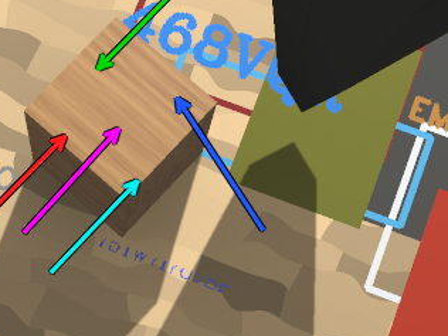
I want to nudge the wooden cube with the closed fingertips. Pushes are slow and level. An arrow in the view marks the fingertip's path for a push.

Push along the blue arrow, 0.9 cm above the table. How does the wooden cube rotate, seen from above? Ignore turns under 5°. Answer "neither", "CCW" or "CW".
CCW
